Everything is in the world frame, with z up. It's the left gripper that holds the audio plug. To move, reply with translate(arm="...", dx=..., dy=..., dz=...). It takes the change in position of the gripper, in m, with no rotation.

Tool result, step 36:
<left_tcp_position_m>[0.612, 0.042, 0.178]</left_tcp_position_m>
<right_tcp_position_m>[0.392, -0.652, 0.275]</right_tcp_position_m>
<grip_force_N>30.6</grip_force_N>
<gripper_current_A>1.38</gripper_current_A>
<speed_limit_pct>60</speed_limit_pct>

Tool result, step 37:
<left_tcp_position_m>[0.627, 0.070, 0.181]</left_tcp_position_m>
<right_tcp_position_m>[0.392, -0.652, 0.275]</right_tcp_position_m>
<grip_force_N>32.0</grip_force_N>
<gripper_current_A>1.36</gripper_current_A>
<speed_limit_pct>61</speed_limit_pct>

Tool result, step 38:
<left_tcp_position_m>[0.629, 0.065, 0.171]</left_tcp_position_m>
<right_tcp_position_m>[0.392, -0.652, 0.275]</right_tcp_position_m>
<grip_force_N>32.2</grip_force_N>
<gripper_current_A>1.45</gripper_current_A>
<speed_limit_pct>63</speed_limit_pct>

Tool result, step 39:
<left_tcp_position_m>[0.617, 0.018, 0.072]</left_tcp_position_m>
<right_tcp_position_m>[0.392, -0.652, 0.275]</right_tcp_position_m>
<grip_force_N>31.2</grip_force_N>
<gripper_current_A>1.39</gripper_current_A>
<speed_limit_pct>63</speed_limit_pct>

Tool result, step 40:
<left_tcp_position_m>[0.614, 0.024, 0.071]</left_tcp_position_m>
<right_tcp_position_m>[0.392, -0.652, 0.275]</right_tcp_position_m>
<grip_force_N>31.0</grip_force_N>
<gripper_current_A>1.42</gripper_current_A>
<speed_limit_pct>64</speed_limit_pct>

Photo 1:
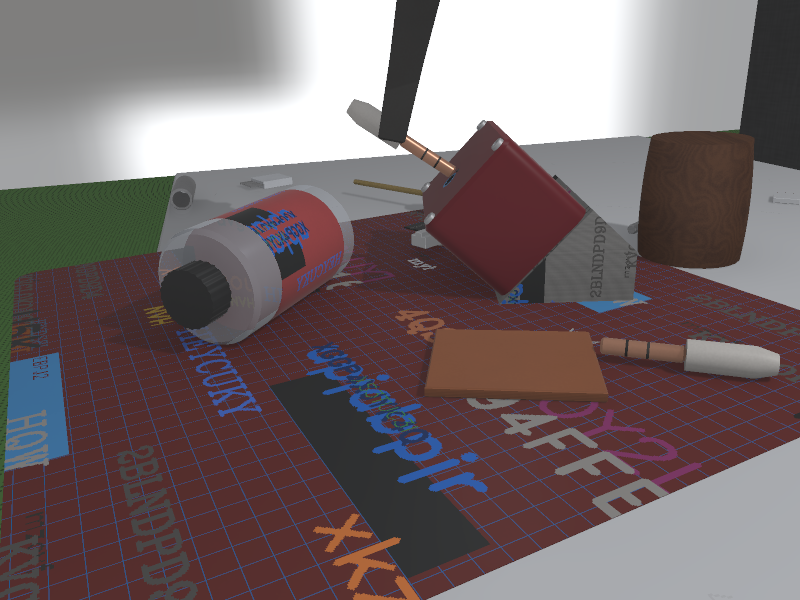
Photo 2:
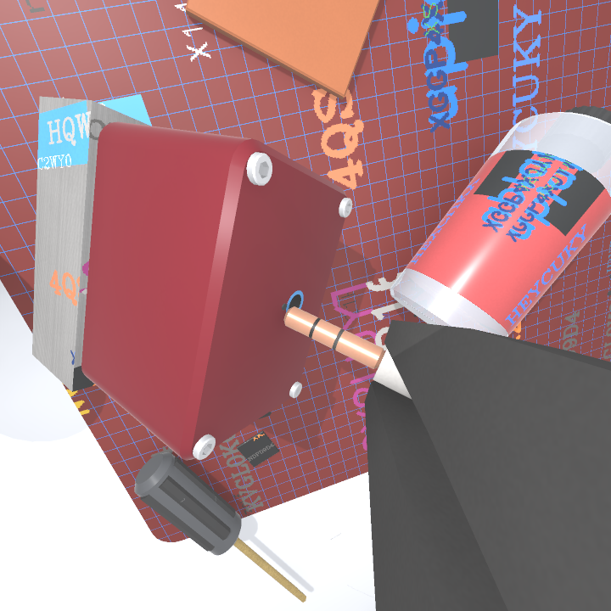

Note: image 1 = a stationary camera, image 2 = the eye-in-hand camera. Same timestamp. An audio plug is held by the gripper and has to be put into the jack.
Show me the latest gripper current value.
1.42 A
